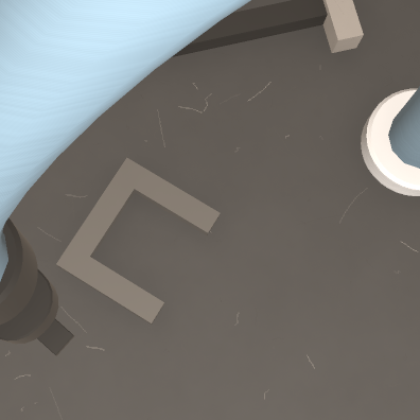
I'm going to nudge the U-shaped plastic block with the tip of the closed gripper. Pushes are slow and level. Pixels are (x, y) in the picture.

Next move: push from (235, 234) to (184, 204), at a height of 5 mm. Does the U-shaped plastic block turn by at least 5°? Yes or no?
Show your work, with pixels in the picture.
In the picture, it goes mostly left.
The center of mass is at (129, 233).
The push's line passes above the center of mass.
Pushing left, above the center of mass, turns it counterclockwise.
Answer: Yes
